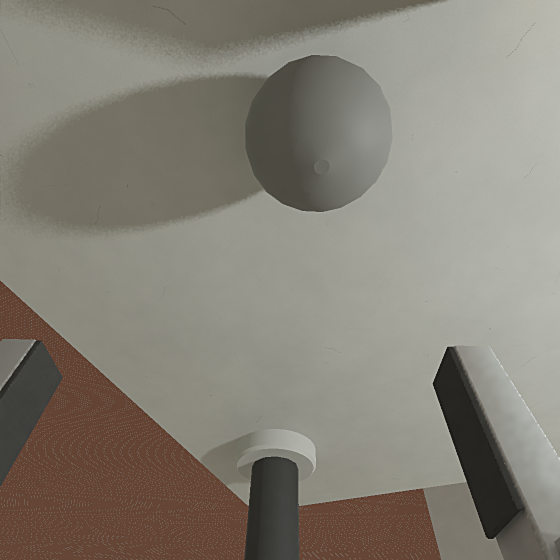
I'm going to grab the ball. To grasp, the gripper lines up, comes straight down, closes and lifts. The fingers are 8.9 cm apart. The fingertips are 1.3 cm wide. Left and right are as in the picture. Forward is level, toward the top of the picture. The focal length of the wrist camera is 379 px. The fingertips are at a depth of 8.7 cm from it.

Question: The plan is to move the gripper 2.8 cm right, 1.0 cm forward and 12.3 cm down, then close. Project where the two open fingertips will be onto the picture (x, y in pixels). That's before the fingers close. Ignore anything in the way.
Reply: (234, 140) and (425, 140)

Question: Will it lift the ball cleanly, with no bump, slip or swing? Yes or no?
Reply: Yes

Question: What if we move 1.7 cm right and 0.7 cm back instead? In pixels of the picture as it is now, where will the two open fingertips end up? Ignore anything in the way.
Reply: (134, 378) and (504, 384)

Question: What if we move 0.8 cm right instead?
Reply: (85, 359) and (472, 365)

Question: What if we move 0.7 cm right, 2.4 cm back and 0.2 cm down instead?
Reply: (115, 409) and (440, 415)
